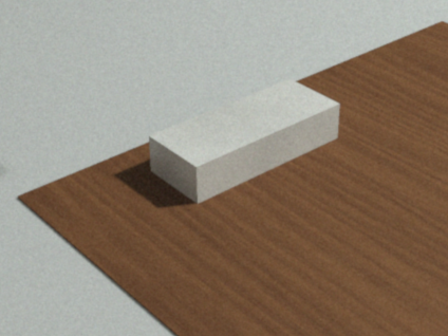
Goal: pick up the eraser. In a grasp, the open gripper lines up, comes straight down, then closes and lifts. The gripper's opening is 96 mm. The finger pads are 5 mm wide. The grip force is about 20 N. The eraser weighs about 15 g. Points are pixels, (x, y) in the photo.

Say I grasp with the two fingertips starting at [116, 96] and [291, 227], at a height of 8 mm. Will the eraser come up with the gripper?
Yes.
